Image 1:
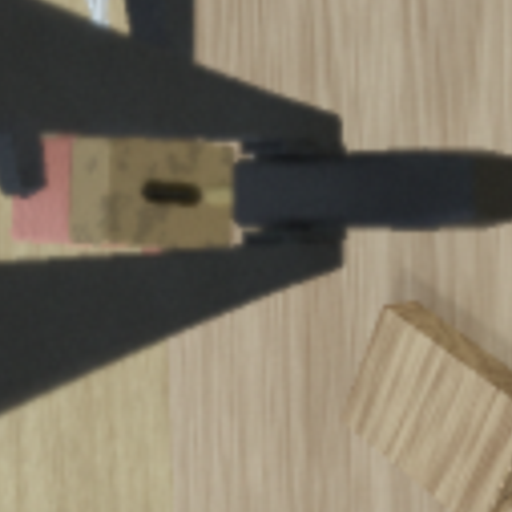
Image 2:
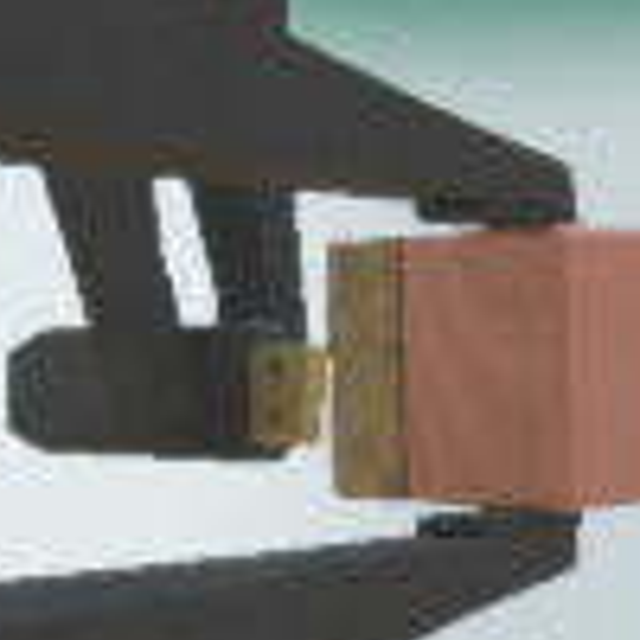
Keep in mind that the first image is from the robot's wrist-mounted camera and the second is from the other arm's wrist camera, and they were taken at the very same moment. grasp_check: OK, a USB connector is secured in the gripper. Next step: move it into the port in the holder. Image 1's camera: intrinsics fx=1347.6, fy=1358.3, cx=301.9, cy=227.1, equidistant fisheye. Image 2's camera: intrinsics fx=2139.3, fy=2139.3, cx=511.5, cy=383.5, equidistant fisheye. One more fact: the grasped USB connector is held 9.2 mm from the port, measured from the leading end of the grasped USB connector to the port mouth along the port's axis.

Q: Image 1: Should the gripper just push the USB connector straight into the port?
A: No. Turn the USB connector 4° clockwise, as seen from its tail end. Shift the USB connector 0.0021 m toward the viewer. Then push it straight in.
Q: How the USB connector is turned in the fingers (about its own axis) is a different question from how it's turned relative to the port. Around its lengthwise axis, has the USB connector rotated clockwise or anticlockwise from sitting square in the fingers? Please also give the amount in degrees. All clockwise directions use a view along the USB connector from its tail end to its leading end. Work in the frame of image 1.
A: Clockwise, 1°
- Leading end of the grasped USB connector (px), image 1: (232,194)
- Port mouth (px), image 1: (172,193)
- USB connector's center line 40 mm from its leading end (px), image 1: (489,188)
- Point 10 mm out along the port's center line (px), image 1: (221,191)
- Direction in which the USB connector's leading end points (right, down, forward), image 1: [-0.64, -0.01, 0.77]
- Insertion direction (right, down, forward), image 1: [-0.64, -0.01, 0.77]
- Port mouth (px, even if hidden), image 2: (391,366)
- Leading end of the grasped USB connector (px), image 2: (315,394)
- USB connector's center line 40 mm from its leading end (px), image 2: (41,391)
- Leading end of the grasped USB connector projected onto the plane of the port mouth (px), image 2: (393,394)
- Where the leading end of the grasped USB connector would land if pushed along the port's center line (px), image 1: (186,195)
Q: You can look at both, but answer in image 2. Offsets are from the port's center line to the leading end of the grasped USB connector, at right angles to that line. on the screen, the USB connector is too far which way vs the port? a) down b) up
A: a
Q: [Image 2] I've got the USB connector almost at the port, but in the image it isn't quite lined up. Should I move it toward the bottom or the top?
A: top
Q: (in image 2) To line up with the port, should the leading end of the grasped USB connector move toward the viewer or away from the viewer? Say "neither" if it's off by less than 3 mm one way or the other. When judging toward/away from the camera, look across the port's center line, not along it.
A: neither
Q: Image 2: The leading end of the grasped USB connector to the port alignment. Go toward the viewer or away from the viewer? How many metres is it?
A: Toward, 0.0002 m
